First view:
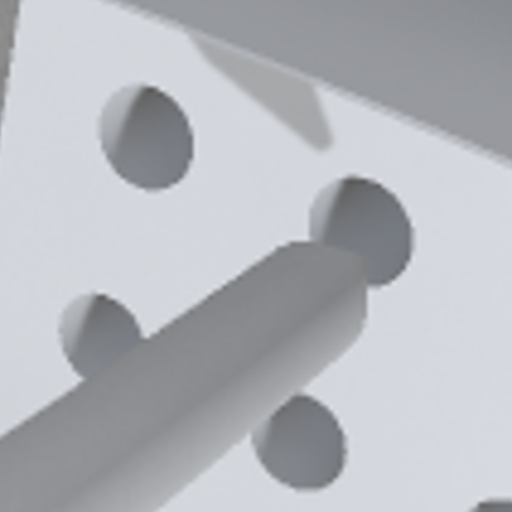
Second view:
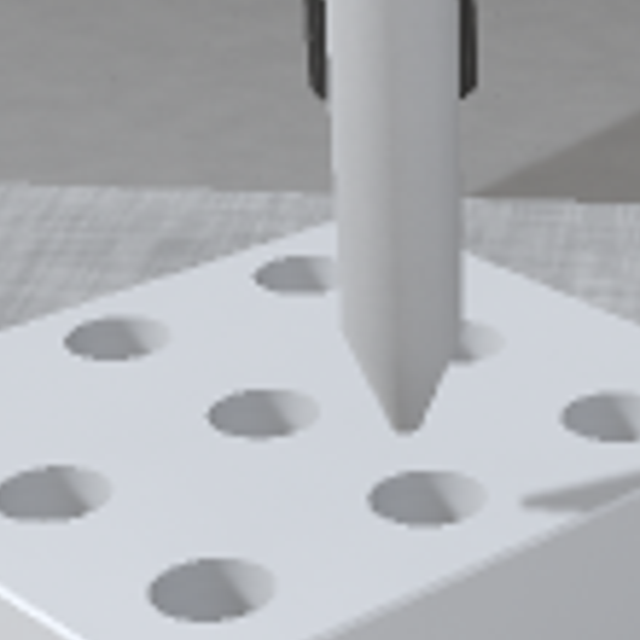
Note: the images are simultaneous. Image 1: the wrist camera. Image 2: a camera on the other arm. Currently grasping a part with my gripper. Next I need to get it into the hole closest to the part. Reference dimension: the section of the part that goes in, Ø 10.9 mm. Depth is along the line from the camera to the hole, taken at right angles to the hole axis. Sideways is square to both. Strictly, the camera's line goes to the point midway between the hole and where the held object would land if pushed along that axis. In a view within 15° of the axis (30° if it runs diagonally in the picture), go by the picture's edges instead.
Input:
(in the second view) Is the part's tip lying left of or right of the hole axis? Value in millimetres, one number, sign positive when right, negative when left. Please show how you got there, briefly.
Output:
Leading end at (405, 426), hole at (428, 497)
Gap along the axis ≈ 8.8 mm
Pushed straight in, it lands at (410, 511)
Its miss has a component of 18.6 px left
Scale that way ≈ 10.58 px/mm
Offset = 18.6 / 10.58 = 1.8 mm
Answer: -1.8

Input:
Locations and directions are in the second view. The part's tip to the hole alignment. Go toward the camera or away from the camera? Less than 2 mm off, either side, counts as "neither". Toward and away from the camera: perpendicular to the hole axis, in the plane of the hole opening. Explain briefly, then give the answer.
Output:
The second view: leading end at (405, 426), hole at (428, 497)
The first view: leading end at (354, 266), hole at (359, 232)
Let g be the gap along the axis, d the offset away from the second view's camera, and s the offset to the right in the second view
s ≈ -1.8 mm
In the second view it looks 6.5 mm out along the axis: 0.89 g + 0.46 d = 6.5
In the first view it looks 2.3 mm out along the axis: 0.51 g + 0.85 d - 0.11 s = 2.3
Solving: g = 8.7 mm, d = -2.8 mm
Answer: away

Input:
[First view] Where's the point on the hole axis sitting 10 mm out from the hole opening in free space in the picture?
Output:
(317, 266)

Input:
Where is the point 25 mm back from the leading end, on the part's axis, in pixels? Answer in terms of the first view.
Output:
(232, 360)

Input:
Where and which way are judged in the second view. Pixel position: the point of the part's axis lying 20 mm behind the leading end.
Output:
(398, 217)

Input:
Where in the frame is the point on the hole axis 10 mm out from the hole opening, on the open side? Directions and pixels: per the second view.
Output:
(423, 400)

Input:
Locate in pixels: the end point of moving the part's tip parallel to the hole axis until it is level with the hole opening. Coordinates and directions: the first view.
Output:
(390, 236)

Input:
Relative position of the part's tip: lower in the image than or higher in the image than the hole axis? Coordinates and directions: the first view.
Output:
lower
